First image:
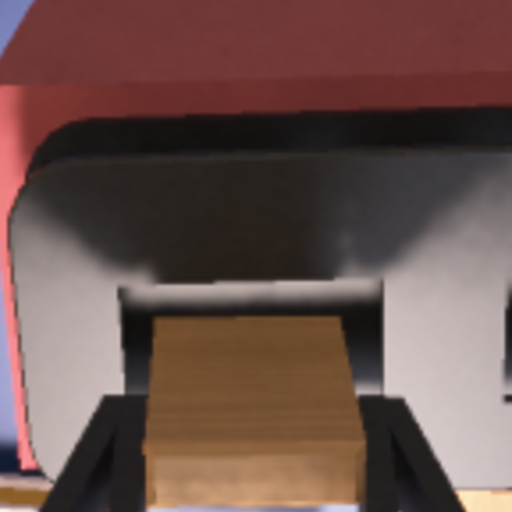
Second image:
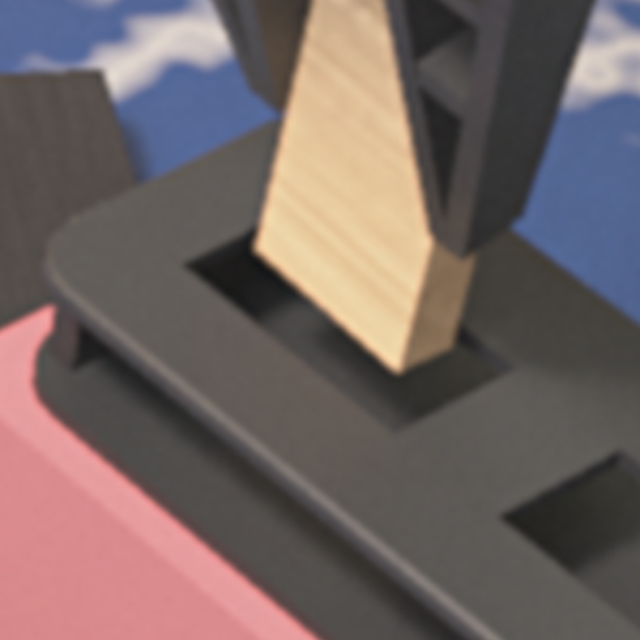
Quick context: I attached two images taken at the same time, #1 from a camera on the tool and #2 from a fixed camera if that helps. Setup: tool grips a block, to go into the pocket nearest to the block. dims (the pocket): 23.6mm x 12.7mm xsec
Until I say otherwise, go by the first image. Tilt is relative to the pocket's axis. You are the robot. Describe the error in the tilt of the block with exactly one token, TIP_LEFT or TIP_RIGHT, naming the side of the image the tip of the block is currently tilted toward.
TIP_LEFT
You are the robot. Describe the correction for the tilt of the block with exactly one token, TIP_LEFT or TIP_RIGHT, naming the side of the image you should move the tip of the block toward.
TIP_RIGHT
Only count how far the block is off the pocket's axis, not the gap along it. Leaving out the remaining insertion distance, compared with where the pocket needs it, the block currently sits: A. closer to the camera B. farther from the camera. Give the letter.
A
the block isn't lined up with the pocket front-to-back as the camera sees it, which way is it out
forward, toward the camera
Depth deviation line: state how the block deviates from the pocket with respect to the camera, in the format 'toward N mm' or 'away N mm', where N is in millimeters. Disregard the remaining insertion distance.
toward 1 mm
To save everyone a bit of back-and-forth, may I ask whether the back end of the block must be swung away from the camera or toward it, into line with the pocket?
Away
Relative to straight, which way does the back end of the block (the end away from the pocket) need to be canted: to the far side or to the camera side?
Far side
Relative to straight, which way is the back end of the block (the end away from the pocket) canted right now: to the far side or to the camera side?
Camera side
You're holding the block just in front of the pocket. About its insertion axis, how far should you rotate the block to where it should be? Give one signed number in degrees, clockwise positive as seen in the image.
-2.0°
